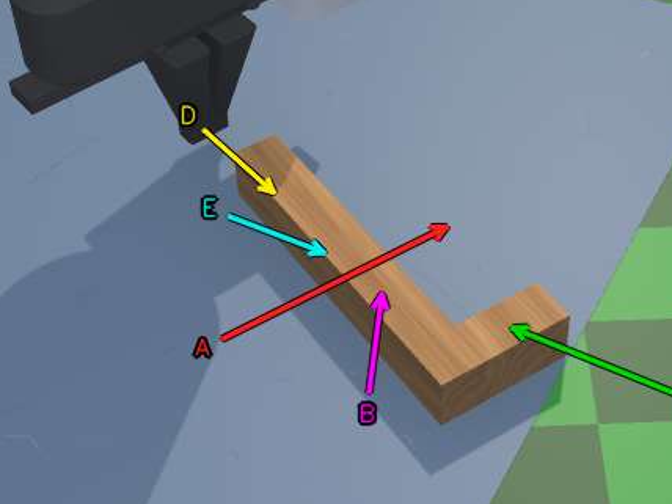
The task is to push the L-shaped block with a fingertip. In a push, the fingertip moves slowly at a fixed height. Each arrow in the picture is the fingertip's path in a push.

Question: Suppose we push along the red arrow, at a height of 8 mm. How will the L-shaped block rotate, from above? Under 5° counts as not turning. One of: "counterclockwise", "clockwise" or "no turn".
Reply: clockwise
